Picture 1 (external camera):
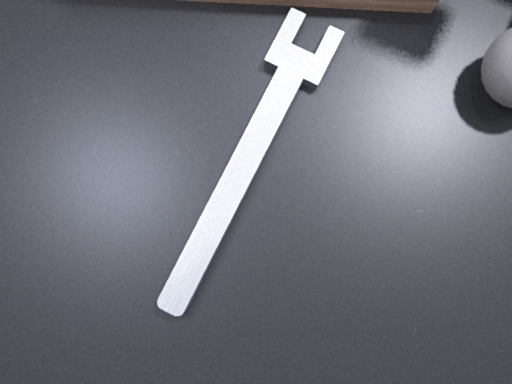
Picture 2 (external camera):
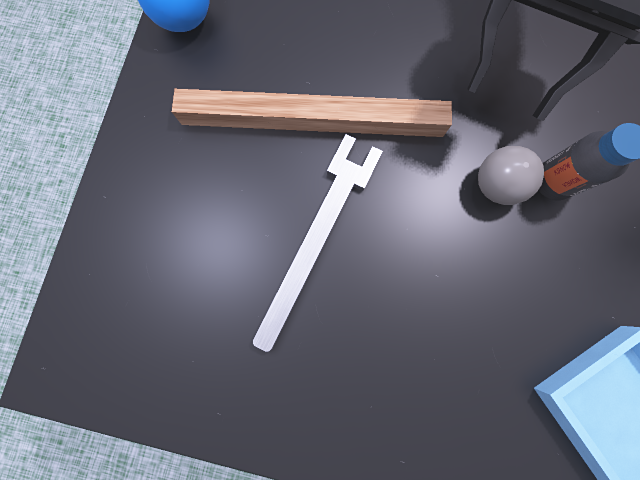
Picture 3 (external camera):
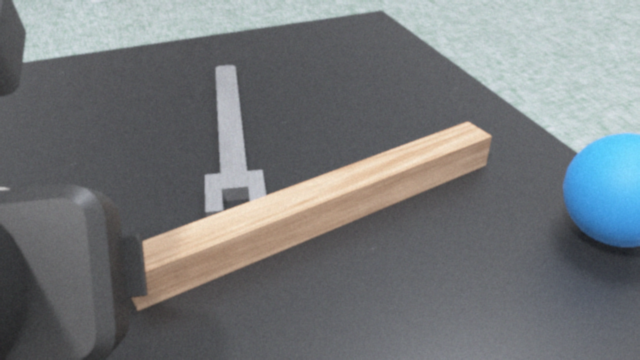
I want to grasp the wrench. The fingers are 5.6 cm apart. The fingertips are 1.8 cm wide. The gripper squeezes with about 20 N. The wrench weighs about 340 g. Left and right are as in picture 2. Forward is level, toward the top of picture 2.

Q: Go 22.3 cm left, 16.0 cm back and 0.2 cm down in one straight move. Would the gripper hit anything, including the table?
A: No.
